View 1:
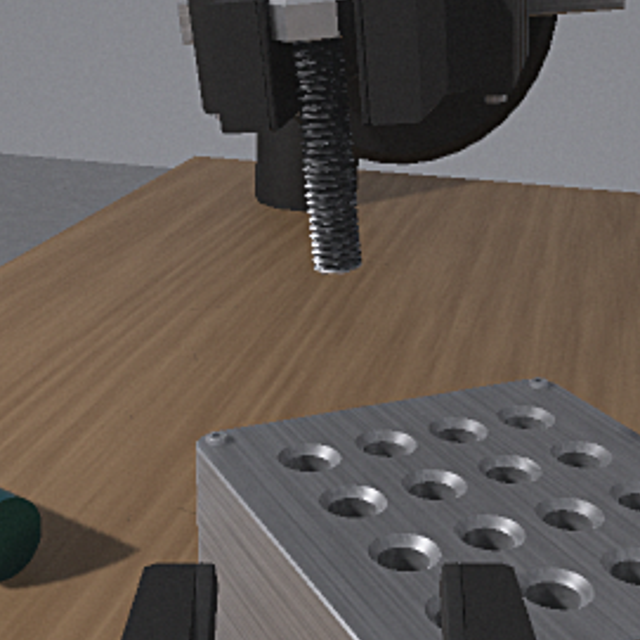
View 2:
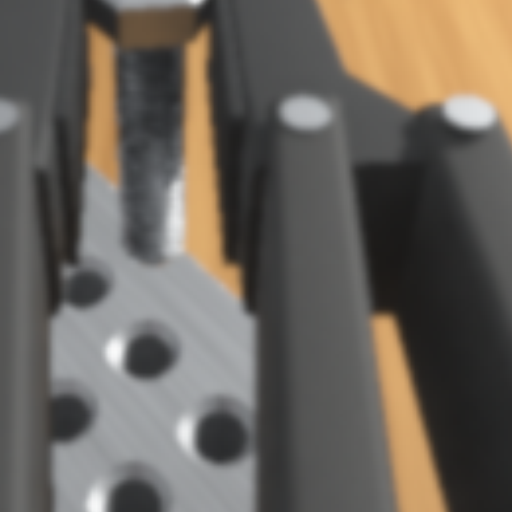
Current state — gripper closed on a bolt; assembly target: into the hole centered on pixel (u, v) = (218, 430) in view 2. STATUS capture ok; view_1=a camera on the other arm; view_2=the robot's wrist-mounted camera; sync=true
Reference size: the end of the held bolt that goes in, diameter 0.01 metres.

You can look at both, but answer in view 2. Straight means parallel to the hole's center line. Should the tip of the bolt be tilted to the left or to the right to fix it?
The tip should be tilted to the right.
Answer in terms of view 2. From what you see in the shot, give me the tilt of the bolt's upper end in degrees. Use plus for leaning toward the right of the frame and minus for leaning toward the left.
7°
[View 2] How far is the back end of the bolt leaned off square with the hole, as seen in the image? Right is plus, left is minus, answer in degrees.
7°
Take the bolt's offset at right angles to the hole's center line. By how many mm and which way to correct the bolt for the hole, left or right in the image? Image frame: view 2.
5.3 mm right
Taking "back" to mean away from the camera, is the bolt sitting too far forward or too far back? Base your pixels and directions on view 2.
too far back
